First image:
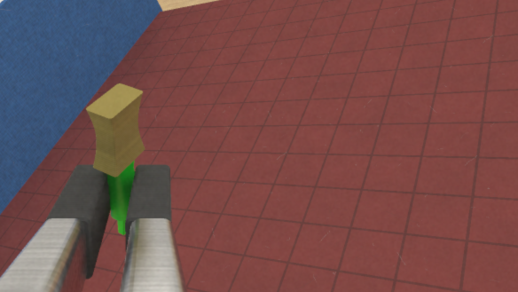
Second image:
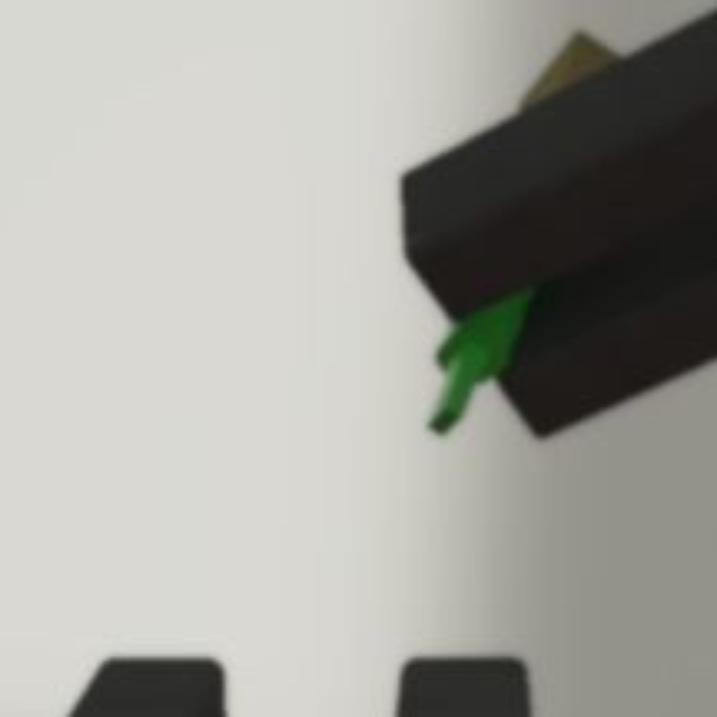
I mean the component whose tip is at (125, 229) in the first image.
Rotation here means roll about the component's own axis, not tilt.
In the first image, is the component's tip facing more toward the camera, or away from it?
Away
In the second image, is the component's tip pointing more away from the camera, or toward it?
Toward
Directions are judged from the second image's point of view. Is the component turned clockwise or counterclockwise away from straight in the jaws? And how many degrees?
32 degrees counterclockwise
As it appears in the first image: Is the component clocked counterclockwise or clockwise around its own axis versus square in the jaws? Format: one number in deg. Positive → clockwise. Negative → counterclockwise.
32
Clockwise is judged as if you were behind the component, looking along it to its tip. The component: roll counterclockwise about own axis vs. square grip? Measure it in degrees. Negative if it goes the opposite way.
-32
